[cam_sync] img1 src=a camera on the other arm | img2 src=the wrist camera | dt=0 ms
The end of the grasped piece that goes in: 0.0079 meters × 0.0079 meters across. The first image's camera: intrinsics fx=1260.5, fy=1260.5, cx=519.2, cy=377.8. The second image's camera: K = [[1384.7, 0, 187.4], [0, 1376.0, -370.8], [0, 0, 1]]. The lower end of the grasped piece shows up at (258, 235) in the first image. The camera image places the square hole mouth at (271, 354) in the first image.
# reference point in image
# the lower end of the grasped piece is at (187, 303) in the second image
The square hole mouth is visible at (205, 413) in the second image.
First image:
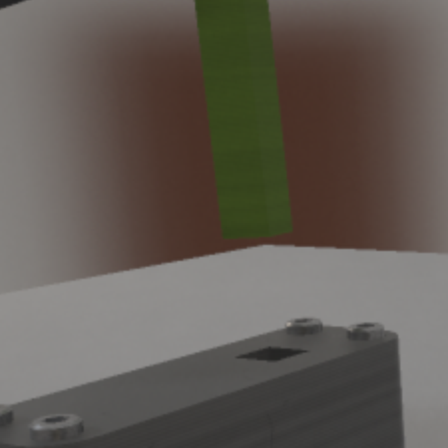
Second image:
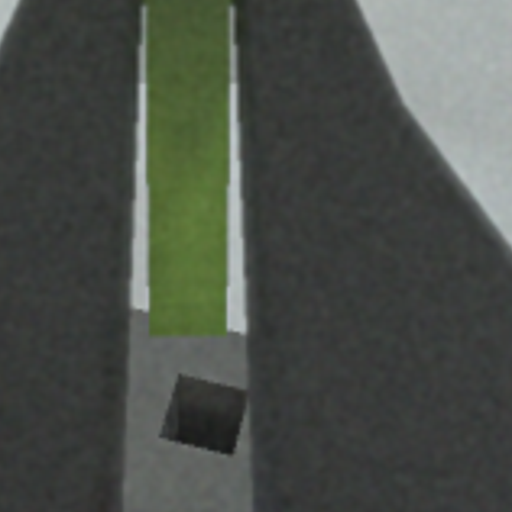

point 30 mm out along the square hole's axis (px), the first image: (255, 157)
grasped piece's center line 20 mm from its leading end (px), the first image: (243, 102)
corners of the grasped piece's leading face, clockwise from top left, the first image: (222, 239), (247, 233), (292, 231), (269, 236)
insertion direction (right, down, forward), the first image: [0.04, 0.97, 0.23]
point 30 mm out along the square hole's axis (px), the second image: (212, 202)
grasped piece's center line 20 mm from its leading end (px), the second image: (187, 157)
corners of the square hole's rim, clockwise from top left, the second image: (178, 373), (250, 391), (233, 456), (158, 437)
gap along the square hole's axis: 18 mm
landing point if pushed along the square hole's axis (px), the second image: (184, 428)
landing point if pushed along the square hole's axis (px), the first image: (268, 350)

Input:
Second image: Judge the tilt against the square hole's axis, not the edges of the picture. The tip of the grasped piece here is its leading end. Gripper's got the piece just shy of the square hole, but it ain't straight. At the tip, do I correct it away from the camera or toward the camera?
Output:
Toward

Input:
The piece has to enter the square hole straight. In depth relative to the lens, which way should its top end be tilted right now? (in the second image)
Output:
Away from the lens

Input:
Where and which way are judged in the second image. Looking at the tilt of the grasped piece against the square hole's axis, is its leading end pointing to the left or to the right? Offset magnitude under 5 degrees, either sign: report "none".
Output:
none

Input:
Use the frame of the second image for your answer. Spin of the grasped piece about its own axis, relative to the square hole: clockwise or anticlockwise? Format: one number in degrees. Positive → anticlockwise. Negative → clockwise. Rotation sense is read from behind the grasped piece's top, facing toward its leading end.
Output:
+15

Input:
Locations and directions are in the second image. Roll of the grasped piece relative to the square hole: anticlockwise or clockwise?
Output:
anticlockwise

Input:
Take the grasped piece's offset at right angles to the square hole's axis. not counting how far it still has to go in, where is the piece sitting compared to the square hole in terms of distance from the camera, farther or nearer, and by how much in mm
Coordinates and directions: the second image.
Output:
nearer, 2 mm

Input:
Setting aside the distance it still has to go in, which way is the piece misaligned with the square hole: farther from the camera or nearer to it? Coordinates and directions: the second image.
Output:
Nearer

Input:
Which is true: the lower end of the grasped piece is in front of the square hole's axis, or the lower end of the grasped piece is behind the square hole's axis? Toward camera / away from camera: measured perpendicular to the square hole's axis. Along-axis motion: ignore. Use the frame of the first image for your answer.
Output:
behind

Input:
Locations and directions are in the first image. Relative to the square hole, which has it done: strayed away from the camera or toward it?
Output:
away

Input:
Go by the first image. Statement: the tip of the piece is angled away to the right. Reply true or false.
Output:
true

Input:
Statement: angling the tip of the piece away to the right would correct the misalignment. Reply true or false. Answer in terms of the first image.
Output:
false

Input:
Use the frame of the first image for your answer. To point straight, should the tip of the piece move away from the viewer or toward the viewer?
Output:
away
